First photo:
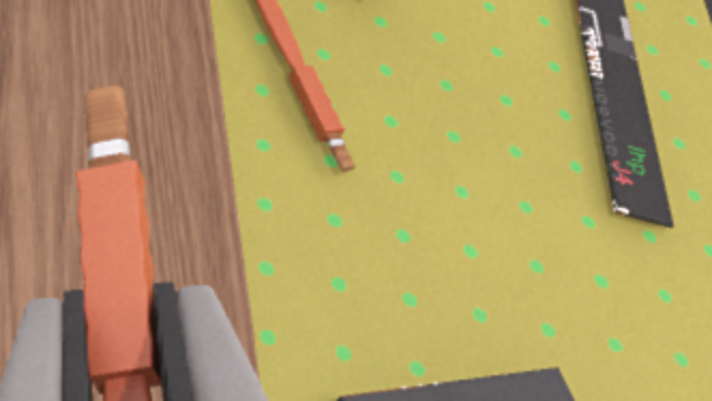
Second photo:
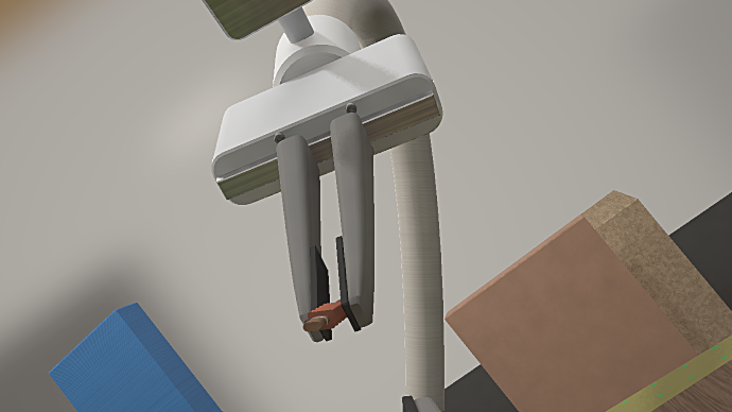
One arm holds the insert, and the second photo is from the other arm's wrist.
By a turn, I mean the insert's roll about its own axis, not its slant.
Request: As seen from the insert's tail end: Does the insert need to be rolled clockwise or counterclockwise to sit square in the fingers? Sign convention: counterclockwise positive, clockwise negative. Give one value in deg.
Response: -11

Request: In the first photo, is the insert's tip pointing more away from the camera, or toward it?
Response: Away

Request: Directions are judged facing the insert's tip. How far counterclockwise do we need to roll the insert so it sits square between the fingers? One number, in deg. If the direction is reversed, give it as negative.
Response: 11

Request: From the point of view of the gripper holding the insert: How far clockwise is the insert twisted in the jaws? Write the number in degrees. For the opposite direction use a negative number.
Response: -11
